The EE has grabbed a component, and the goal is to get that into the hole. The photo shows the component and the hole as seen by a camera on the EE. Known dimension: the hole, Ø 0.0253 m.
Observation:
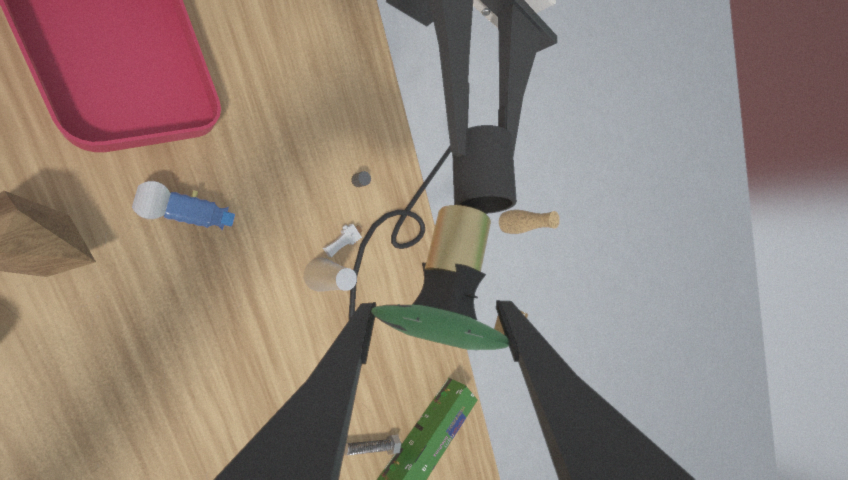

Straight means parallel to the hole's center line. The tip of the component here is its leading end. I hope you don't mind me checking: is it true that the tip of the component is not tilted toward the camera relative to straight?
Yes
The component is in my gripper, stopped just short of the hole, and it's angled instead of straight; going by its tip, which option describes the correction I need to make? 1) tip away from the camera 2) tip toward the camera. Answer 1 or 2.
2
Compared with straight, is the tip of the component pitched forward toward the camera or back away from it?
The tip is pitched back away from the camera.
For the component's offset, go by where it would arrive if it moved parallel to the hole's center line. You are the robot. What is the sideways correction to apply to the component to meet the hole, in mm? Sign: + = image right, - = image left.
+9.3 mm
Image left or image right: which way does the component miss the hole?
Image left
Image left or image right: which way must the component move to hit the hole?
Image right
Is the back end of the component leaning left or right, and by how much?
Left, 14°
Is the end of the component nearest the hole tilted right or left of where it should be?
right
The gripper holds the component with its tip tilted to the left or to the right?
The tip is tilted to the right.
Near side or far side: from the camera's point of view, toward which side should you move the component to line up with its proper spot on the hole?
Far side
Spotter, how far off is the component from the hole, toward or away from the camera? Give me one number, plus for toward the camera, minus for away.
+12.1 mm
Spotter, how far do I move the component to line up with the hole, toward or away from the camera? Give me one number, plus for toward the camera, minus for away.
-12.1 mm
